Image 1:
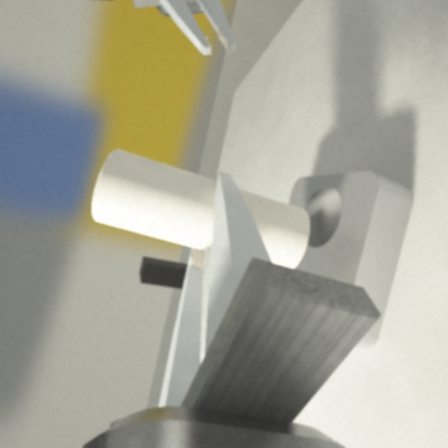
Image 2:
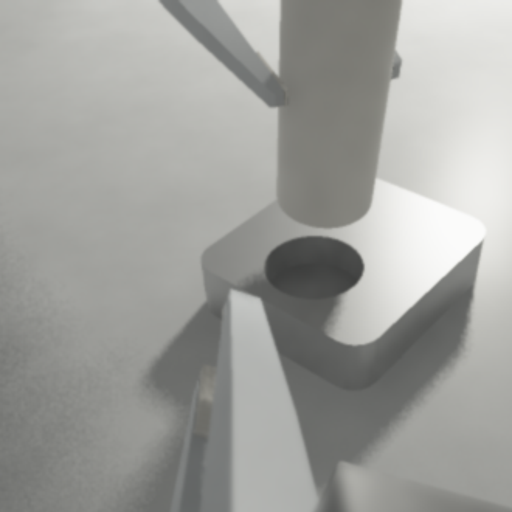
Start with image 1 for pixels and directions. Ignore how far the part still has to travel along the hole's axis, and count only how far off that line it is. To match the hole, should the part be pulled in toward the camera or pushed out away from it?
Pushed out

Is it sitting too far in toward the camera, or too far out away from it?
Too far in toward the camera

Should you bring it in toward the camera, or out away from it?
Out away from it

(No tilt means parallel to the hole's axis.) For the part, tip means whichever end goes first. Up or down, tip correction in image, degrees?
Up 2.8°

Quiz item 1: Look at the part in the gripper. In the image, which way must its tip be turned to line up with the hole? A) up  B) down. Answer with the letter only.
A

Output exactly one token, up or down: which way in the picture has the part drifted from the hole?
down

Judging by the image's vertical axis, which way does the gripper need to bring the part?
Up

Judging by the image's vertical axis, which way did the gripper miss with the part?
Down

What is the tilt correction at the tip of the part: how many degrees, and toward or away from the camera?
6.7° away from the camera
